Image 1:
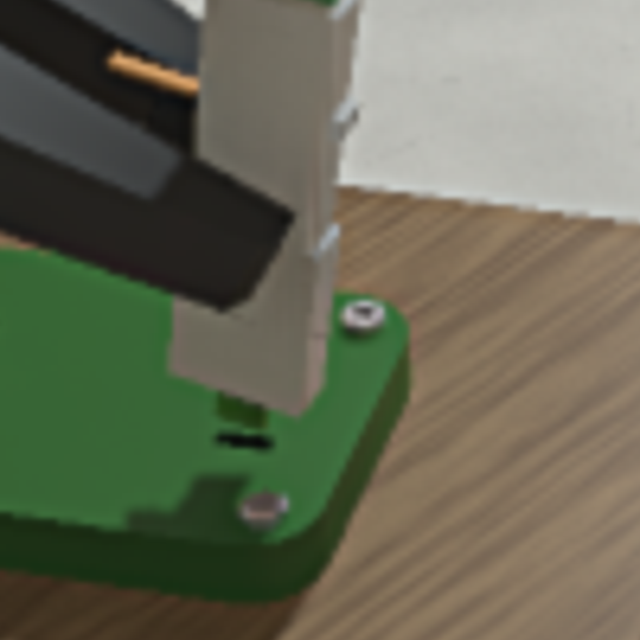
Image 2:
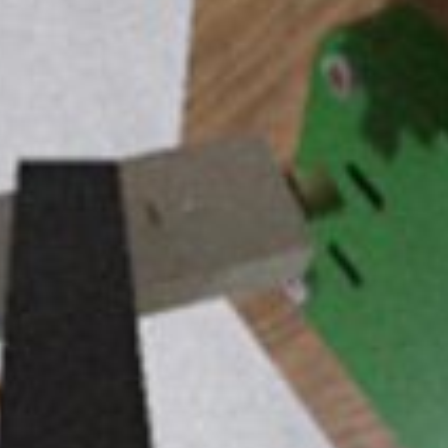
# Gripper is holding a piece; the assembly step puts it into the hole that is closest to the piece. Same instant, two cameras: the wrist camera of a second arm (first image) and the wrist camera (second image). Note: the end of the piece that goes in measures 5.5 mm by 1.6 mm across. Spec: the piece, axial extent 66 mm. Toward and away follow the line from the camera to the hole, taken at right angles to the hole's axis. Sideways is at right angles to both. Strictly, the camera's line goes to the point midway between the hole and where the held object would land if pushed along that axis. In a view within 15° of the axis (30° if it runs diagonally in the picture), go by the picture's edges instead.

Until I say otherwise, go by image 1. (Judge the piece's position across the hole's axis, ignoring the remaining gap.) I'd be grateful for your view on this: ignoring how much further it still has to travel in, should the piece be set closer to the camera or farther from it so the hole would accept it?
farther
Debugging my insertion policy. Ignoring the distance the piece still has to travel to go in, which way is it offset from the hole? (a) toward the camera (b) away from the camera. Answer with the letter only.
a
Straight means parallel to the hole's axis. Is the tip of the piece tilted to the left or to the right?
The tip is tilted to the left.
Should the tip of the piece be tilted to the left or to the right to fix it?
The tip should be tilted to the right.
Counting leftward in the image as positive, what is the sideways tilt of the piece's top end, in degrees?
-8°
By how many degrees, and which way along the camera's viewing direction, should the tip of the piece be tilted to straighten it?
6° toward the camera
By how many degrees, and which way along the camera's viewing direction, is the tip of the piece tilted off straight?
6° away from the camera
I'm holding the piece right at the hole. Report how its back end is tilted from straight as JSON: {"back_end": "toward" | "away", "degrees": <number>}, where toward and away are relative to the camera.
{"back_end": "toward", "degrees": 6}
